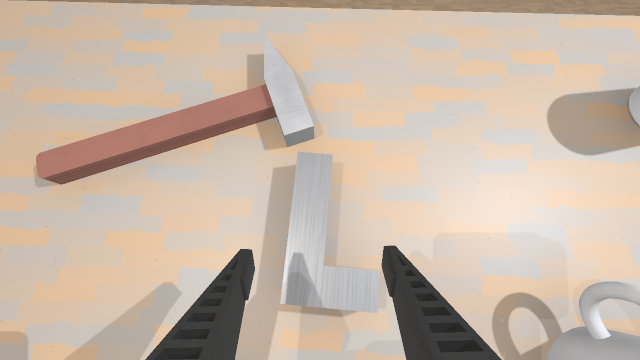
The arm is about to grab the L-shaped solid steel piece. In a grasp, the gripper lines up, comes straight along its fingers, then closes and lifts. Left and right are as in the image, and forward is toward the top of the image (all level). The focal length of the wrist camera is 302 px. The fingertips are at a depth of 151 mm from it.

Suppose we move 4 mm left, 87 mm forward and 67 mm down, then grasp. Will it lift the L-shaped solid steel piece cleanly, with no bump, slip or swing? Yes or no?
No
